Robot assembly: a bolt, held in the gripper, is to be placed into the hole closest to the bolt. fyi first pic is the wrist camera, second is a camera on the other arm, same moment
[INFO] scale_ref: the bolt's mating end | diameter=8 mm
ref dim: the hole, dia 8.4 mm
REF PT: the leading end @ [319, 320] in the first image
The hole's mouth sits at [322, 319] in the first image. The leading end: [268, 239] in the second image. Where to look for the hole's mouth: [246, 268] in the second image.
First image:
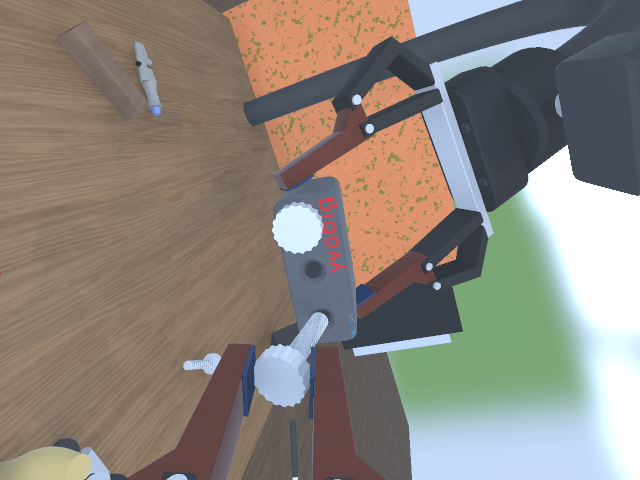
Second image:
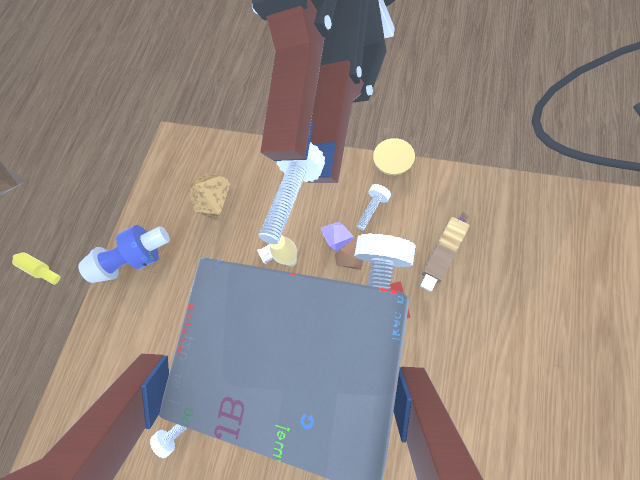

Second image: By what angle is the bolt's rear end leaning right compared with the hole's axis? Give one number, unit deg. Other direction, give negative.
+9
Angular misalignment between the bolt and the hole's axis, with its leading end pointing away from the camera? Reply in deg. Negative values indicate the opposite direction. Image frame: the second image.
-12
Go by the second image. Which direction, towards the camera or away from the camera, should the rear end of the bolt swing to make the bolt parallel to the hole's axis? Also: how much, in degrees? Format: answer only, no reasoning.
Towards, 12 deg
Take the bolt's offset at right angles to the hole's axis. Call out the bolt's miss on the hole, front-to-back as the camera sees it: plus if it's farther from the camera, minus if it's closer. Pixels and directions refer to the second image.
-3.9 mm
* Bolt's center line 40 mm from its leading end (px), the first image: [278, 381]
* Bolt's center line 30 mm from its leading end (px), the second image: [294, 174]
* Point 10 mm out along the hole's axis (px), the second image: [253, 242]
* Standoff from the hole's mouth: 11.6 mm
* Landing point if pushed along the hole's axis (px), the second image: [261, 270]
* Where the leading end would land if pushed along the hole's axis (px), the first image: [322, 306]
